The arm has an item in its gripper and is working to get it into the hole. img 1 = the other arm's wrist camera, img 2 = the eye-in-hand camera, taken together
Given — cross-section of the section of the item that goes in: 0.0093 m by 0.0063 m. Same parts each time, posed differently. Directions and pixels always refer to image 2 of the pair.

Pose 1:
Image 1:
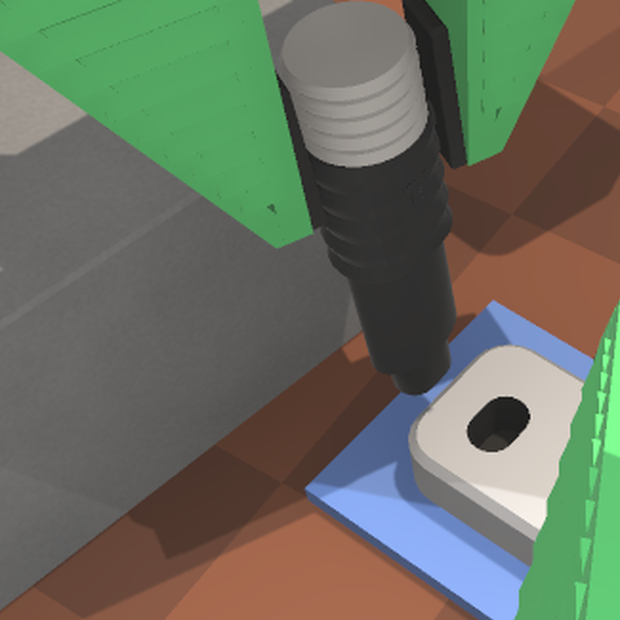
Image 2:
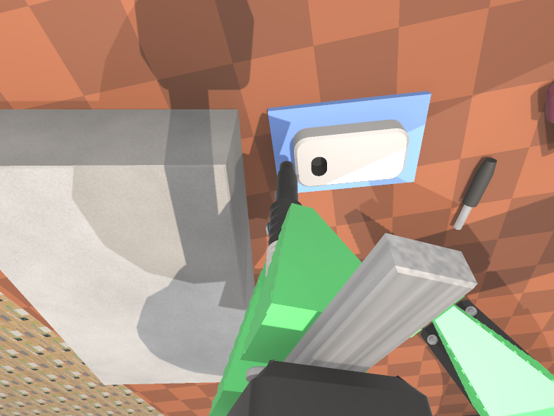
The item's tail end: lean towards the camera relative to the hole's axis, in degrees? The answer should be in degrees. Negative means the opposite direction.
-2.5
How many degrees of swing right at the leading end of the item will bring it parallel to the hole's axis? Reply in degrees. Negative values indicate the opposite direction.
-1.6
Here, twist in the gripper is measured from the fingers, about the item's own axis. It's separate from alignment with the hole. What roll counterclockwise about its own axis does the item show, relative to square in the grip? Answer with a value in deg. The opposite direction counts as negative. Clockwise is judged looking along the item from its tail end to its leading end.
23.4
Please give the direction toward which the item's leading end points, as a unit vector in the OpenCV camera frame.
[0.00, -0.69, 0.72]

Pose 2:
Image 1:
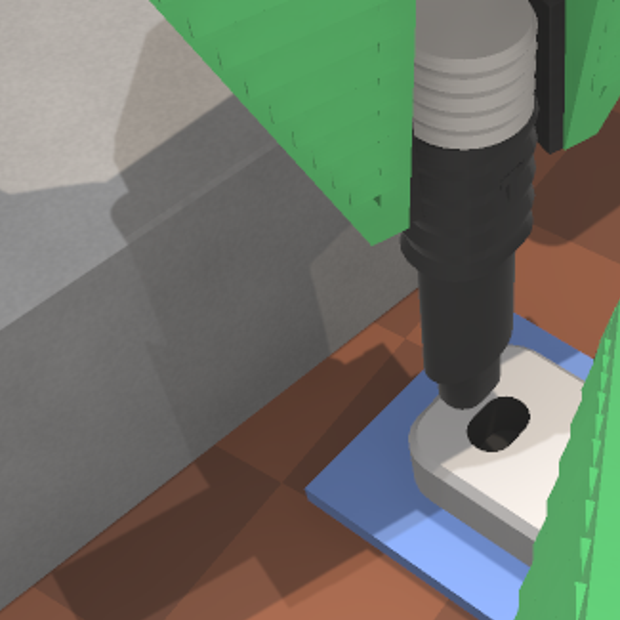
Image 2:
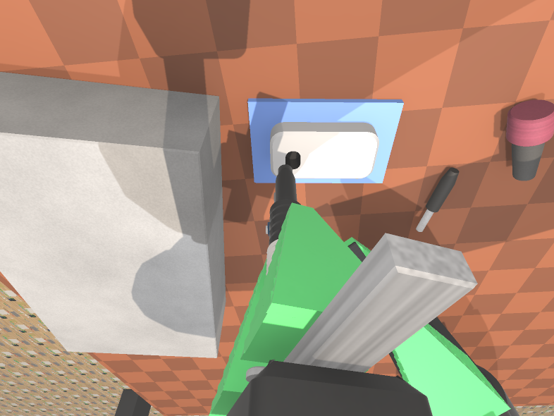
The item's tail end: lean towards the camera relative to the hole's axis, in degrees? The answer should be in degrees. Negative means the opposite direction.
2.6
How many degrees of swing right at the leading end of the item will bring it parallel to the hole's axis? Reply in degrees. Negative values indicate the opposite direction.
1.2
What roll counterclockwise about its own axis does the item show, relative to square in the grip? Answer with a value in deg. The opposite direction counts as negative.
18.6
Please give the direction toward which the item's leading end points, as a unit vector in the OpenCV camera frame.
[-0.02, -0.66, 0.75]

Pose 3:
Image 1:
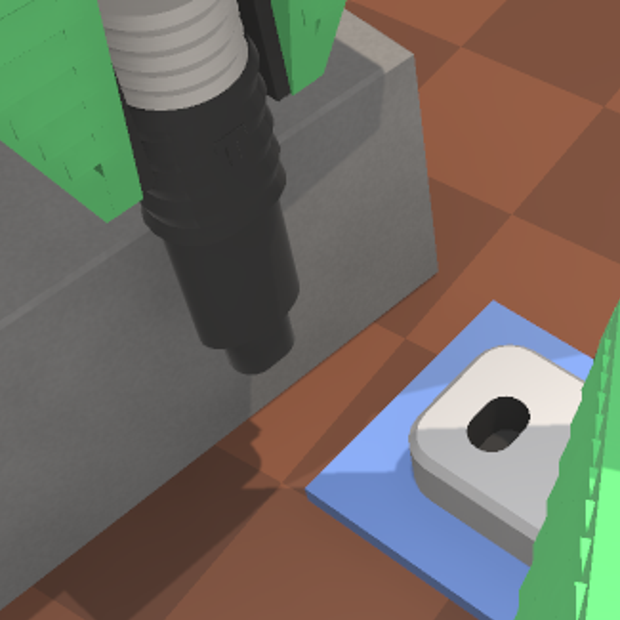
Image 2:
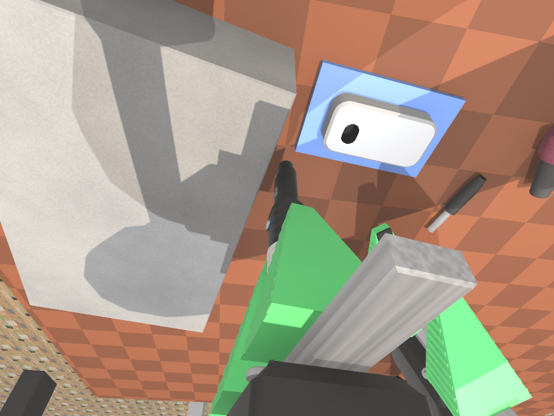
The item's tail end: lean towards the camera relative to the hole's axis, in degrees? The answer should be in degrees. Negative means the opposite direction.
-0.8
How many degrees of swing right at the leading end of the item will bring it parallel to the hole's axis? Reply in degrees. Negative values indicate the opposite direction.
1.4
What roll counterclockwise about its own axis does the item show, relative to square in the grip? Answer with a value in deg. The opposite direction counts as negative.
0.0
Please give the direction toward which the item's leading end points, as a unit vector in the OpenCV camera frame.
[-0.03, -0.70, 0.71]
